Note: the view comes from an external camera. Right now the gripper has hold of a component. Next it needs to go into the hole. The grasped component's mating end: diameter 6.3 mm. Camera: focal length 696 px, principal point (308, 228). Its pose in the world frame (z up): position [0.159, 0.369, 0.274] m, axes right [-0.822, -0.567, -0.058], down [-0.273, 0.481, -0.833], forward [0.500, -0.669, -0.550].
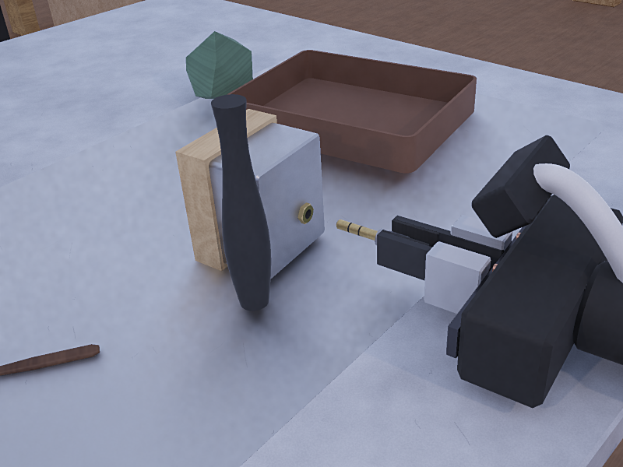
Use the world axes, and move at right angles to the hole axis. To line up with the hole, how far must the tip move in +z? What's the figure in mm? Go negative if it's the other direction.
0.0
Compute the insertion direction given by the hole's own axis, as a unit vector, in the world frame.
[1.00, 0.00, 0.00]
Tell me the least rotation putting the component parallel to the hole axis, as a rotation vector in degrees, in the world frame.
[0, 0, 0]
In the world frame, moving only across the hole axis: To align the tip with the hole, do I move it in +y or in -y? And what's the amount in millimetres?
+y, 0.1 mm
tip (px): (337, 223)
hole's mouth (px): (308, 214)
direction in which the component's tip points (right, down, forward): [-0.82, -0.27, 0.50]
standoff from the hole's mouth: 23.0 mm
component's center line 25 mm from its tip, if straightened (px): (372, 234)
